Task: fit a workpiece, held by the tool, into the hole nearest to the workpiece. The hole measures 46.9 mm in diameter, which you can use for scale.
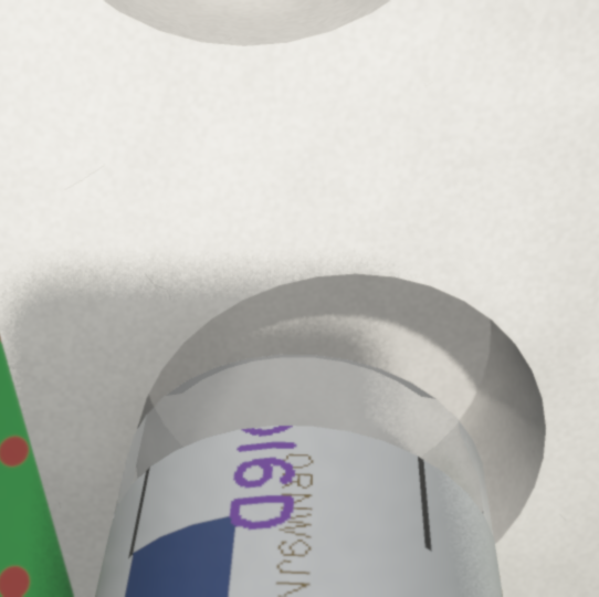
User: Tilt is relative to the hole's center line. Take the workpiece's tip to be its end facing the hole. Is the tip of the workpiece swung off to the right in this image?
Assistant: Yes.
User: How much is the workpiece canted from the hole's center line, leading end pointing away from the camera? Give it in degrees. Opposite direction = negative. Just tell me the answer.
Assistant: -7
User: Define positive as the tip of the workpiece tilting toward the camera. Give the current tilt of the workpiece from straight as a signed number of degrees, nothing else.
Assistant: 7
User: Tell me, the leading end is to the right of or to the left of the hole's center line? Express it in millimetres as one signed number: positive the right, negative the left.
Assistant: -4.6
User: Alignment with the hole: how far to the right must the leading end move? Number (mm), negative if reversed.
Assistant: 4.6
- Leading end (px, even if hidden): [302, 479]
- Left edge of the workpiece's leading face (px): [150, 489]
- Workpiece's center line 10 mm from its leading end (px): [299, 549]
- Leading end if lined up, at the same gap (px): [343, 477]
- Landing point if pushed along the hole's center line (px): [298, 459]
